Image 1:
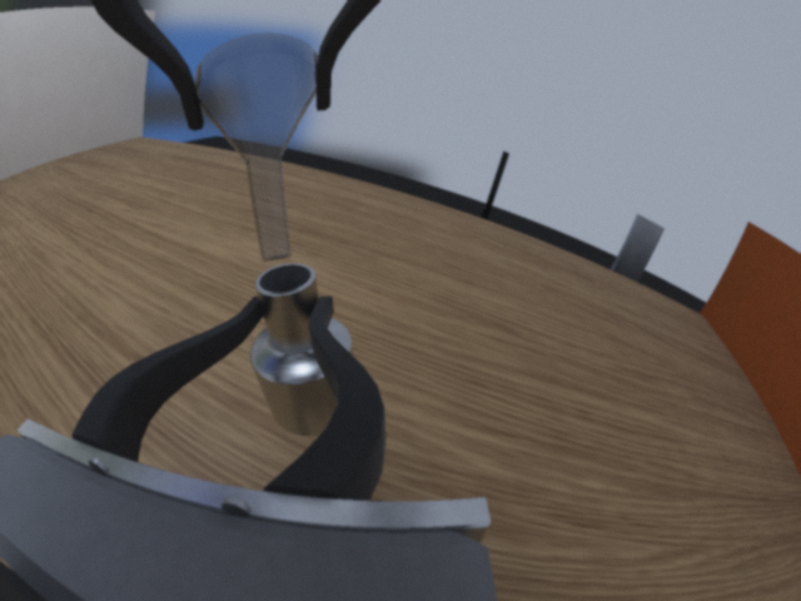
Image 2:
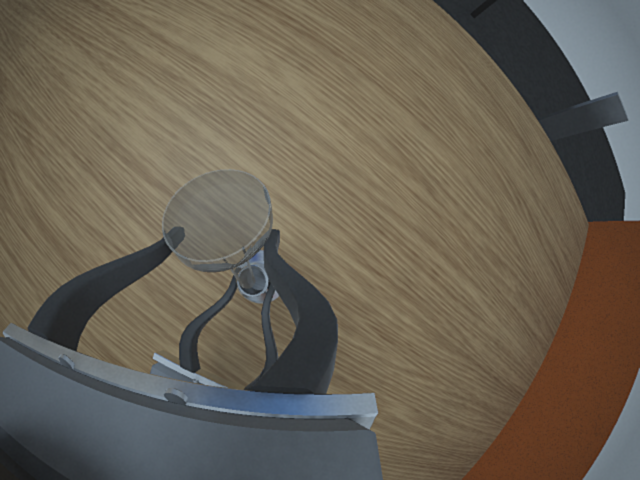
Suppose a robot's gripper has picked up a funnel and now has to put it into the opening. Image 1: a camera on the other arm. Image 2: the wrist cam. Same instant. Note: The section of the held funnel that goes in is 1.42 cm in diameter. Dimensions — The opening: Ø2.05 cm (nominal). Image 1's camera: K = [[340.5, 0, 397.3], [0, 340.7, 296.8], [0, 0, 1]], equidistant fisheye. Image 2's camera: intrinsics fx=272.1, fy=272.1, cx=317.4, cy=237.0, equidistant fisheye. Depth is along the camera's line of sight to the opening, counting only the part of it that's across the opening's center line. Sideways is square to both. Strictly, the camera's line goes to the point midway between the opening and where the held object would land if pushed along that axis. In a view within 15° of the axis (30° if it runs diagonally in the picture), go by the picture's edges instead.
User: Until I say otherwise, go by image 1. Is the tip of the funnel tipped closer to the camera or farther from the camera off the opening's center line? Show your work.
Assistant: If it were straight, the funnel would be seen about 65° from end-on
It's seen about 94° from end-on
Its rear end leans 94 - 65 = 29° farther from the camera, so its tip points closer to the camera
Answer: closer
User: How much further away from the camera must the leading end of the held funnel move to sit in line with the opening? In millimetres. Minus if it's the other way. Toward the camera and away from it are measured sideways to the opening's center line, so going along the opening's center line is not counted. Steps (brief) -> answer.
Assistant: Image 1: tip at (277, 258), opening at (284, 277)
Image 2: tip at (247, 281), opening at (252, 281)
Let g be the gap along the axis, d the offset away from image 1's camera, and s the offset to the right in image 1
s ≈ -1.6 mm
In image 1 it looks 7.6 mm out along the axis: 0.88 g + 0.48 d = 7.6
In image 2 it looks -1.4 mm across the axis (down is positive): -0.91 d + 0.42 s = -1.4
Solving: g = 8.2 mm, d = 0.8 mm
Answer: -0.8
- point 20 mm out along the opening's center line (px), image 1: (276, 229)
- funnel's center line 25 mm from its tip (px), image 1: (267, 194)
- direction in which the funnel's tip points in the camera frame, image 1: [0.17, 0.98, 0.11]
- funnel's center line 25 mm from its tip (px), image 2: (239, 265)
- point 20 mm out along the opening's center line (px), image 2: (246, 284)
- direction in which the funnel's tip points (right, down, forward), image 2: [-0.03, 0.53, 0.85]
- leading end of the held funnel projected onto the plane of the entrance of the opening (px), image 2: (249, 280)
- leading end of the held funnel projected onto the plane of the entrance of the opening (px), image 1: (280, 277)
